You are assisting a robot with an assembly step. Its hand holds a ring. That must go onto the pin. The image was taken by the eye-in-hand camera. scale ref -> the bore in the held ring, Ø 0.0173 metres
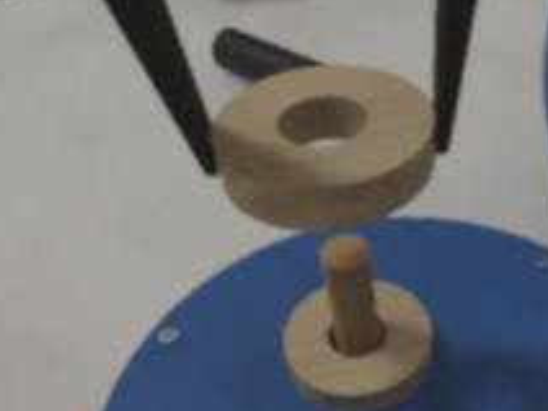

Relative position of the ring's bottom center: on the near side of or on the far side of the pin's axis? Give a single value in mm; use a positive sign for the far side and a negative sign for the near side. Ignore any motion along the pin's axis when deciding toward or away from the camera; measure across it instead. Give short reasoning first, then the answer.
Bottom at (329, 164), pin at (345, 251)
Gap along the axis ≈ 34.1 mm
Pushed straight on, it lands at (346, 281)
Its miss has a component of 29.6 px to the near side
Scale that way ≈ 2.93 px/mm
Offset = 29.6 / 2.93 = 10.1 mm
Answer: -10.1

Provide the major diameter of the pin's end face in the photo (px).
50 px

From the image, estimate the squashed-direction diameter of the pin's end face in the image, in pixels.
35 px

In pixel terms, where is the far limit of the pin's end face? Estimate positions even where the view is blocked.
(342, 235)

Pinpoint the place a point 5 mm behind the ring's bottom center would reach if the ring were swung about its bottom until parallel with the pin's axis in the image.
(325, 142)

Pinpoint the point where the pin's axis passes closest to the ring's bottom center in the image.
(328, 133)
